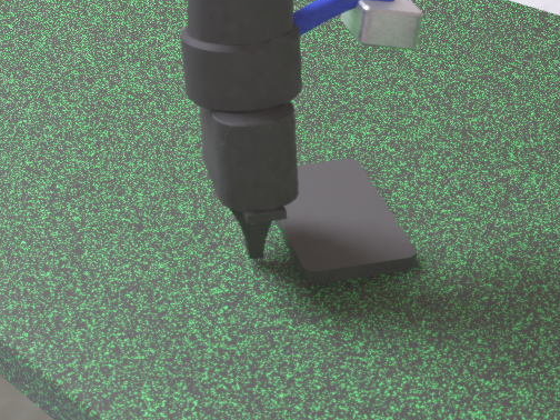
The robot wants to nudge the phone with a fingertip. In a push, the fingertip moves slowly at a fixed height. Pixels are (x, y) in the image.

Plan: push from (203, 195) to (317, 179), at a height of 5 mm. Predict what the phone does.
It slides, and turns clockwise by about 25° (seen from above).
